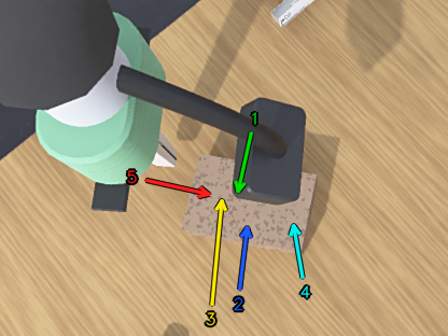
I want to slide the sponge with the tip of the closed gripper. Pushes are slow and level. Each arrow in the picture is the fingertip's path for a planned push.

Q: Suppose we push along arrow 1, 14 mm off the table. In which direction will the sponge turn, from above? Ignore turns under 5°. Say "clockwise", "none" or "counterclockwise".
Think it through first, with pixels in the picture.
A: The push goes from (251, 133) to (238, 191).
In the picture, it goes mostly down.
The center of mass is at (251, 204).
The push's line passes left of the center of mass.
Pushing down, left of the center of mass, turns it counterclockwise.
Answer: counterclockwise
